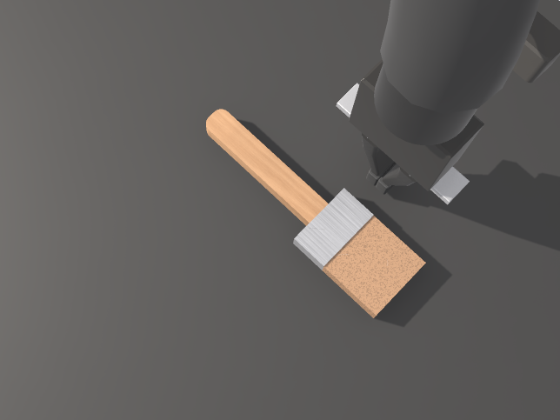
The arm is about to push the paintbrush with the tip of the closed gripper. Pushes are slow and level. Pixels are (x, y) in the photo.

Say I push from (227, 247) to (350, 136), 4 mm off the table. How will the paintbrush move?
It slides, and turns clockwise by about 50° (seen from above).
